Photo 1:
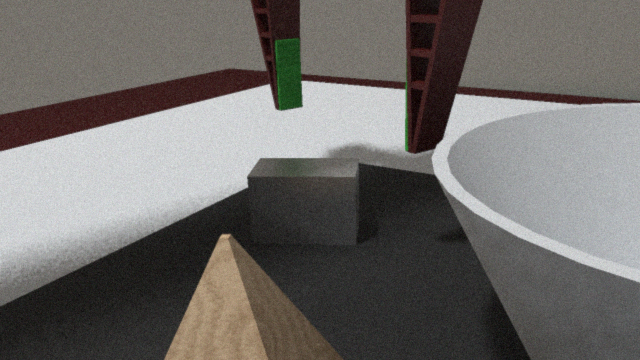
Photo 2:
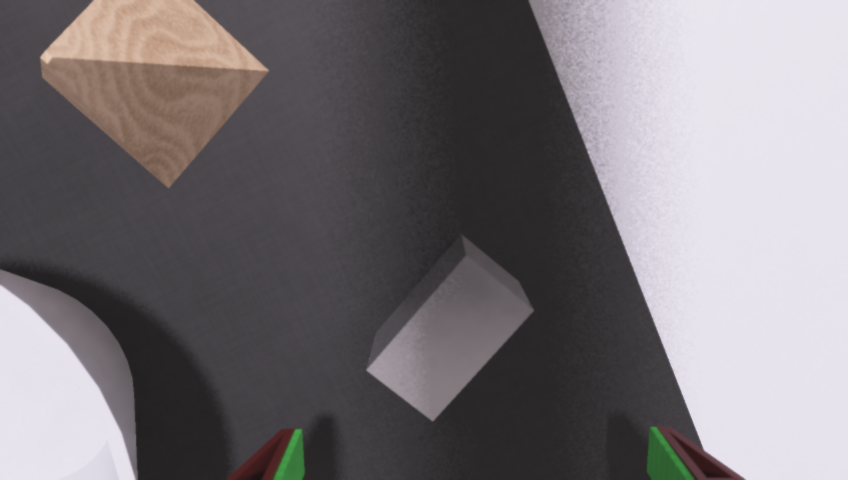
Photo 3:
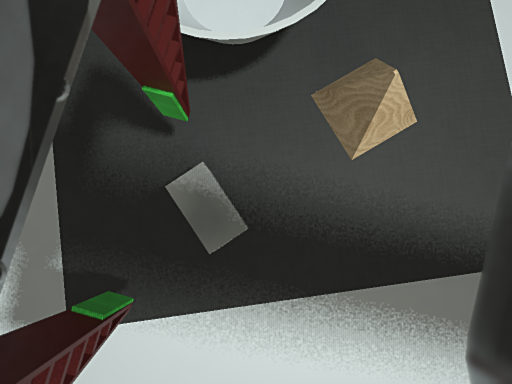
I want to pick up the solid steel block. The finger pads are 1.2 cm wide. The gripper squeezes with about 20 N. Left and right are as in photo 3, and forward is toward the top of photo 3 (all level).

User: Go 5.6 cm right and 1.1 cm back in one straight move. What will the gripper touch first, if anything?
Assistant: Nothing
